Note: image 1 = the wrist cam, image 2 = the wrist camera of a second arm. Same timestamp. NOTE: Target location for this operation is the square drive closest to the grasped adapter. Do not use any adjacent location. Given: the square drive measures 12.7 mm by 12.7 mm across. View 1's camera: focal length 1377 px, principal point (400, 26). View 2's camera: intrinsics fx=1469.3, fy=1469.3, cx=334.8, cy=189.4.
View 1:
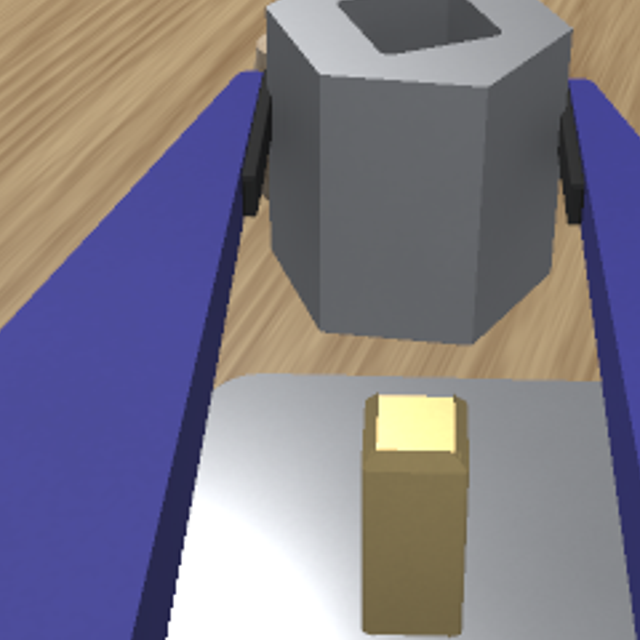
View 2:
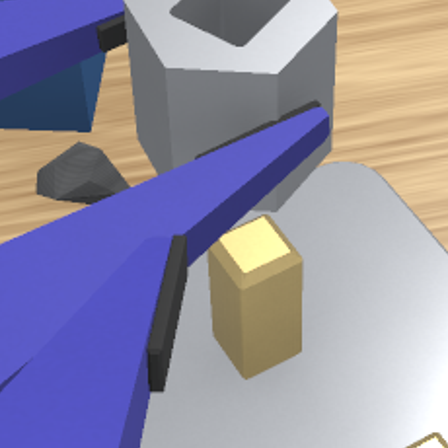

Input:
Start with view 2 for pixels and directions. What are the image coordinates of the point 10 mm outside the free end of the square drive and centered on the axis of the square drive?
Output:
(252, 206)
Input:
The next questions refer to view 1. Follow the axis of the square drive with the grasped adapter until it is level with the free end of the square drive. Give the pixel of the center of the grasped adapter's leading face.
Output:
(406, 436)
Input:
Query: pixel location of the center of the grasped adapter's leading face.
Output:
(409, 262)
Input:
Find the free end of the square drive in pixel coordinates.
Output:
(416, 422)
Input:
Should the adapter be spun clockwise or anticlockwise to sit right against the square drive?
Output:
clockwise
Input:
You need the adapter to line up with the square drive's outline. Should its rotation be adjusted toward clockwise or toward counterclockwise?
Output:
It should be adjusted toward clockwise.
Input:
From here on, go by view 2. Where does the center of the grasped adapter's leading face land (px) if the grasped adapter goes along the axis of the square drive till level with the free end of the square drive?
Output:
(238, 245)
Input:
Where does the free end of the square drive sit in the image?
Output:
(254, 244)
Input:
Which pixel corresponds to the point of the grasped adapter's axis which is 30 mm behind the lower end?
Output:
(230, 5)
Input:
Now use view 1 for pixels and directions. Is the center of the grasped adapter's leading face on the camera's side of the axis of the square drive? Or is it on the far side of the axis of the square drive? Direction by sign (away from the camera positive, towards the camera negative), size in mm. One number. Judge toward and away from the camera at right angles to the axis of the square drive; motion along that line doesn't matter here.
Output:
-2
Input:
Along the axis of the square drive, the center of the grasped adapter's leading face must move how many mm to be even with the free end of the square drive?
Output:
25 mm
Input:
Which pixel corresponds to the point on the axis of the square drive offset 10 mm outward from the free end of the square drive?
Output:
(417, 357)
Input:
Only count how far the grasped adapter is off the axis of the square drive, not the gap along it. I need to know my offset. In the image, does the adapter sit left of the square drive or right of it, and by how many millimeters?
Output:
Left of it, 1 mm
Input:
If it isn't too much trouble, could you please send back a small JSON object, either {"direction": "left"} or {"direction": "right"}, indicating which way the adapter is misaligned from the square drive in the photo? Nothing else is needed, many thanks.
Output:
{"direction": "left"}
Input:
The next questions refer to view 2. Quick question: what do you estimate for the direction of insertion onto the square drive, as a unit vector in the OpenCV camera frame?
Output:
[-0.02, 0.66, 0.75]
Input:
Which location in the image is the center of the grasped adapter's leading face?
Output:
(234, 146)
